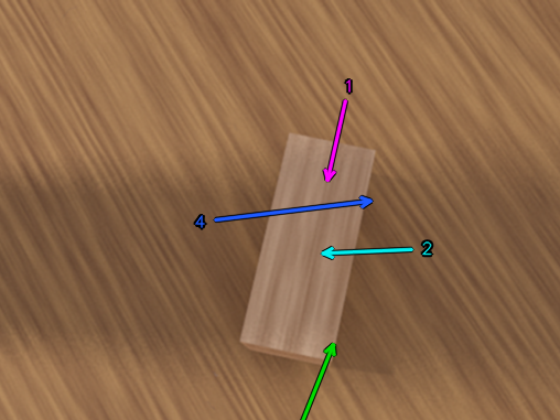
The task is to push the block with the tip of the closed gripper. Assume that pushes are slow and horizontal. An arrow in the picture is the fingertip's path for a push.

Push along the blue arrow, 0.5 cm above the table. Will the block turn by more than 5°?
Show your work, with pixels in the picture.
The push goes from (215, 219) to (370, 201).
In the picture, it goes mostly right.
The center of mass is at (310, 254). Projected to the push's height, it's at (310, 261).
The push's line passes above the center of mass.
Pushing right, above the center of mass, turns it clockwise.
Answer: Yes
